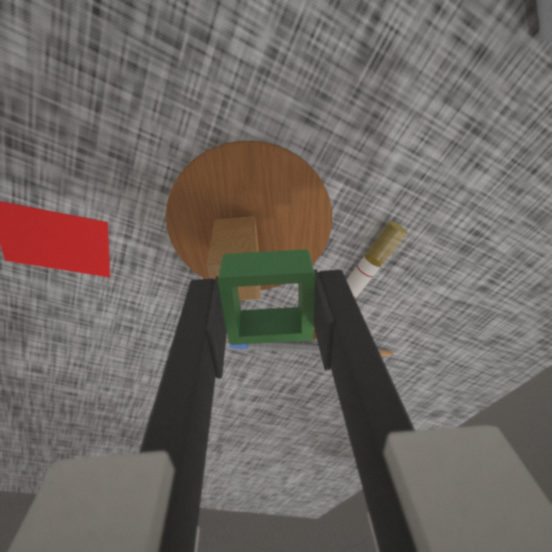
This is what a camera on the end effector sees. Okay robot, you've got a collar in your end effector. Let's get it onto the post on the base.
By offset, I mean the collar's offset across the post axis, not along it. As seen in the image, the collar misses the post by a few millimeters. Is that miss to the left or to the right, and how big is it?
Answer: To the right, 14 mm
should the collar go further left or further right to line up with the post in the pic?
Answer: further left
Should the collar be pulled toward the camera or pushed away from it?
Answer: pushed
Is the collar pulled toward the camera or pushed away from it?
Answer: pulled
